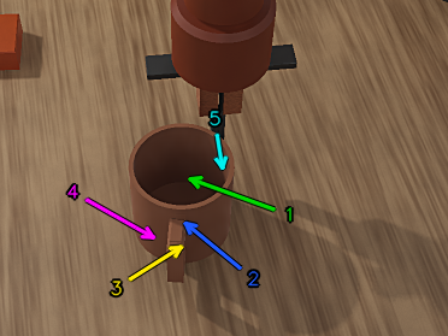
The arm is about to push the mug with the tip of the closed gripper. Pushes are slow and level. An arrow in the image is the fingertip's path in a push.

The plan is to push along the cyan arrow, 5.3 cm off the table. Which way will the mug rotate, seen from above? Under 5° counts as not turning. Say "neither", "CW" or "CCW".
CW
